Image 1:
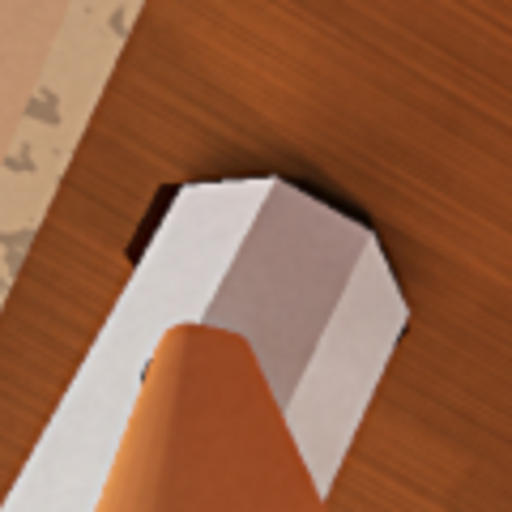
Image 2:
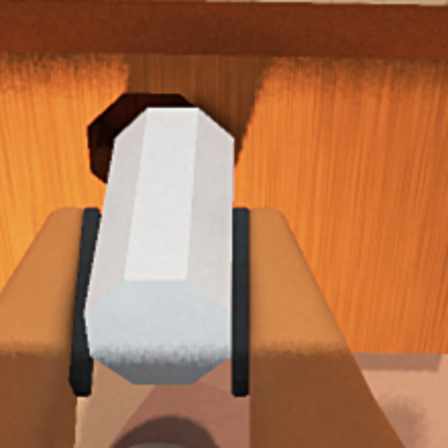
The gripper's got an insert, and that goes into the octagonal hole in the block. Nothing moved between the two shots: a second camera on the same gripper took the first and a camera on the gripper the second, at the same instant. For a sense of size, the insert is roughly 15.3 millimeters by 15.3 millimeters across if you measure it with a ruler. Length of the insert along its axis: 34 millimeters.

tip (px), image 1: [278, 280]
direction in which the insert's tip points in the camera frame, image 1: [0.34, -0.76, 0.55]
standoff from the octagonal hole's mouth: 1 mm

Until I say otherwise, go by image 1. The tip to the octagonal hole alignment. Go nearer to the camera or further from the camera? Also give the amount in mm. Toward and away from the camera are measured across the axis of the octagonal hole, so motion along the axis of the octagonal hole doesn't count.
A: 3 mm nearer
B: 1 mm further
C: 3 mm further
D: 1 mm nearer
C
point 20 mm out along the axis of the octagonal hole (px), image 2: [142, 244]
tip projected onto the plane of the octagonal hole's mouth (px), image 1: [285, 266]

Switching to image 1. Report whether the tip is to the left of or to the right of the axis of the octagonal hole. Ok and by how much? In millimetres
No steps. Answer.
0 mm
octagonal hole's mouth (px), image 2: [154, 151]
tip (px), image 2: [175, 158]
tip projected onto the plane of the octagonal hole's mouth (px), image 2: [176, 153]
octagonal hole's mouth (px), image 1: [264, 289]
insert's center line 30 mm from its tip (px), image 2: [161, 310]
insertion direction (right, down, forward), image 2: [0.00, -0.65, 0.76]

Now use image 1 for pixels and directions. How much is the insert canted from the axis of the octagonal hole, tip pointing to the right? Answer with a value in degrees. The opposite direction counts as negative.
0
